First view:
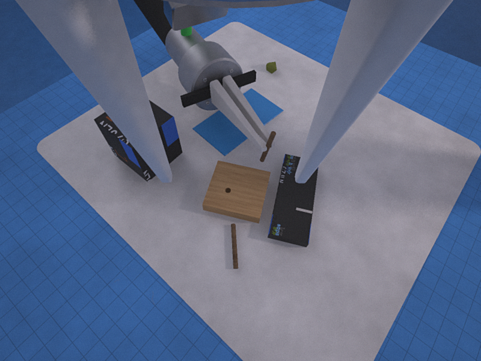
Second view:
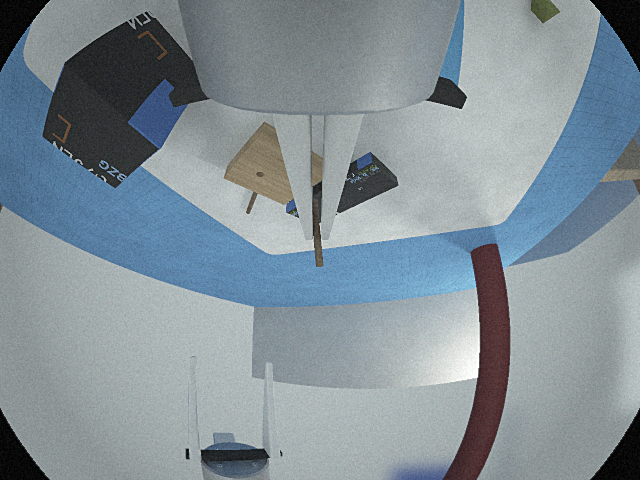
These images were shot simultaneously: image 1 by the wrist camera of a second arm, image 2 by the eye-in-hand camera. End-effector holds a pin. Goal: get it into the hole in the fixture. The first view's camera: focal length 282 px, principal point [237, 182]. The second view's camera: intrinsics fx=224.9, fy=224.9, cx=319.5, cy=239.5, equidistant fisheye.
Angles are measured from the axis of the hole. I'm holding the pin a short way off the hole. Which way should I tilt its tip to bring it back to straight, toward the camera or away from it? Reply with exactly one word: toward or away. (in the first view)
toward

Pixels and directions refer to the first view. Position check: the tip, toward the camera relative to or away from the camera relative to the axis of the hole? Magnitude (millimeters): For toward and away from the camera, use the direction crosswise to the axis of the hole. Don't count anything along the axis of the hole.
Away, 25.8 mm

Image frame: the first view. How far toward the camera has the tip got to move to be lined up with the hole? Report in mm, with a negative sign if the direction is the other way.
25.8

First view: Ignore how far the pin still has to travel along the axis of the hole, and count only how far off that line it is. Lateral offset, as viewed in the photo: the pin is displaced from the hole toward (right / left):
Right

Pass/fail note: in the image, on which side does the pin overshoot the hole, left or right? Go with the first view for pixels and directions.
Right

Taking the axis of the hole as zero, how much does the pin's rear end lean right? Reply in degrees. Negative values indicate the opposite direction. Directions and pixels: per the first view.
8
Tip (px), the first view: [262, 160]
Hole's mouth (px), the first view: [228, 190]
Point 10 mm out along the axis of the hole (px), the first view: [227, 185]
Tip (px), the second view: [313, 200]
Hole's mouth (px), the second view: [260, 174]
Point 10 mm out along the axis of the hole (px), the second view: [258, 184]
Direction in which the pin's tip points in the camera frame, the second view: [-0.09, -0.95, 0.29]
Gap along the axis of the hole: 27.2 mm
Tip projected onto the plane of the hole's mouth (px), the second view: [314, 171]
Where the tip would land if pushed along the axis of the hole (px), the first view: [259, 173]
